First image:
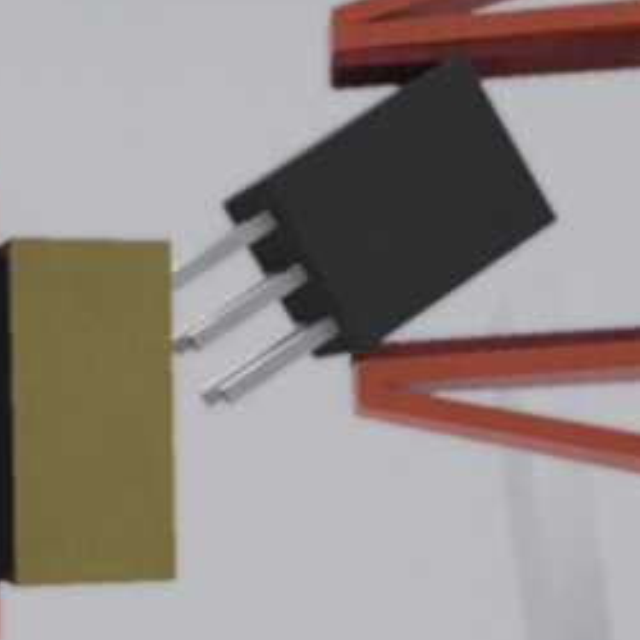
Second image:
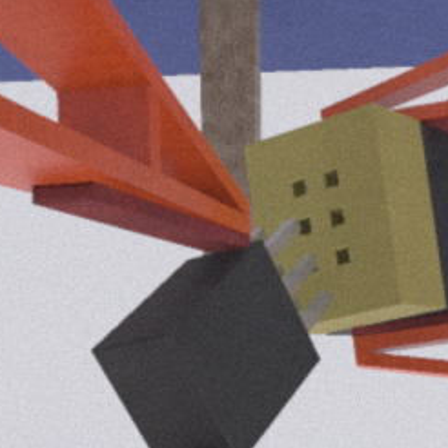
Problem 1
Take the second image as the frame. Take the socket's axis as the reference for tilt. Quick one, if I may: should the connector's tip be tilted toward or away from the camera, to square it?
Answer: Toward

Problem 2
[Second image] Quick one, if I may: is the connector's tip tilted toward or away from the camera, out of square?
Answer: Away

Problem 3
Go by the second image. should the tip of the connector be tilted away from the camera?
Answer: no

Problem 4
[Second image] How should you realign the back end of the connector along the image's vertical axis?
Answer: Tilt it up

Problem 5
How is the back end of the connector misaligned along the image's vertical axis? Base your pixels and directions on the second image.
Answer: Tilted down

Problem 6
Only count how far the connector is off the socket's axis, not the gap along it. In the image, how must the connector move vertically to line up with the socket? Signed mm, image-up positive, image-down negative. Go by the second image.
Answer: +5.9 mm

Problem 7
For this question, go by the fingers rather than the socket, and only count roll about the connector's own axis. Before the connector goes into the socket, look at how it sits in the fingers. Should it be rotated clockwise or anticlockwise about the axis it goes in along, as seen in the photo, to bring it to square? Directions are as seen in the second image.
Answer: It should be rotated clockwise.

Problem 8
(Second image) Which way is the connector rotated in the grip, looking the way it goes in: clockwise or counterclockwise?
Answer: counterclockwise
